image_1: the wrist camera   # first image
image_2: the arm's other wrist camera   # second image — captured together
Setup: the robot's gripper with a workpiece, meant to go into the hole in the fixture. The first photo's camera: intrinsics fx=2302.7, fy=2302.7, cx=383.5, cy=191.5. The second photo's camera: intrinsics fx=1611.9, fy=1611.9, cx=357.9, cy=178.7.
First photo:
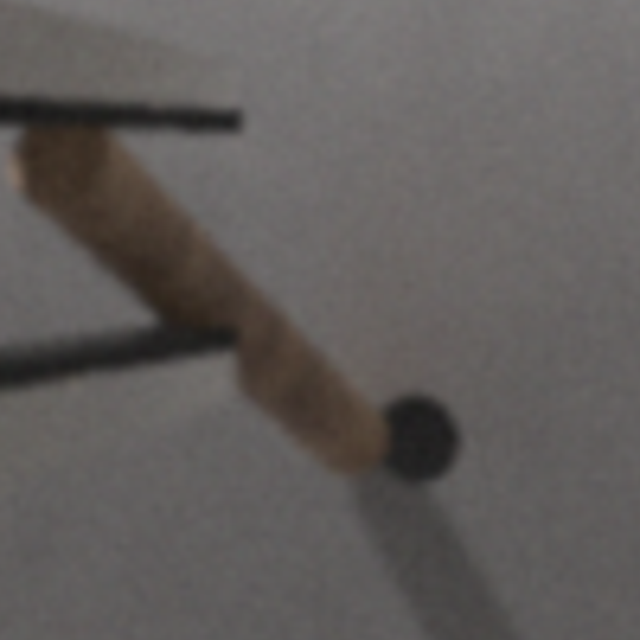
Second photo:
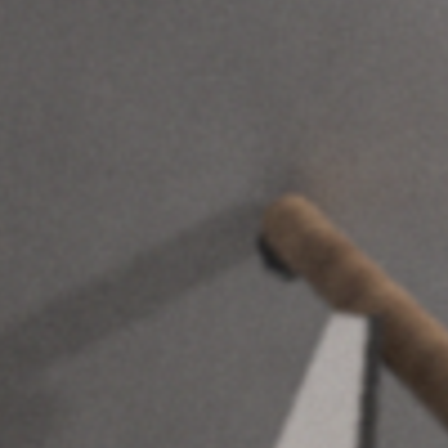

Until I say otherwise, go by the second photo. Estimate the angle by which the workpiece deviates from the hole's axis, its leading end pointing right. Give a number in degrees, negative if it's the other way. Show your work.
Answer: Leading end at [287, 222]
30 mm back along its center line: [381, 315]
If it were straight, that would be at [264, 312]
The difference has a component of 114.6 px right
At about 9.9 px/mm, that's 114.6 / 9.9 = 11.6 mm
Its back end leans asin(11.6 / 30) = 23° that way, so its leading end points left
=> -23
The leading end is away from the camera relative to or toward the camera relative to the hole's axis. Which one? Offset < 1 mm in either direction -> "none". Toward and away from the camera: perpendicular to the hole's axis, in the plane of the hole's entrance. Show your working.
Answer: The second photo: leading end at [287, 222], hole at [286, 251]
The first photo: leading end at [350, 439], hole at [415, 439]
Let g be the gap along the axis, d the offset away from the second photo's camera, and s the offset to the right in the second photo
s ≈ -0.7 mm
In the second photo it looks -3.3 mm out along the axis: 0.33 g + 0.95 d + 0.01 s = -3.3
In the first photo it looks 5.2 mm out along the axis: 0.33 g - 0.8 d - 0.5 s = 5.2
Solving: g = 3.4 mm, d = -4.7 mm
=> toward
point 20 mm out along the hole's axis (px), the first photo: [335, 468]
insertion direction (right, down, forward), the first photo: [0.32, -0.01, 0.95]
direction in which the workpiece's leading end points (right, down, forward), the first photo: [0.28, 0.38, 0.88]
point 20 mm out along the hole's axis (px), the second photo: [272, 309]
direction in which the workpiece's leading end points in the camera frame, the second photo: [-0.36, -0.29, 0.89]
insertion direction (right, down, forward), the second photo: [0.04, -0.27, 0.96]
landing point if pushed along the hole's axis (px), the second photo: [290, 214]
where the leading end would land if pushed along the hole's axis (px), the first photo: [363, 434]
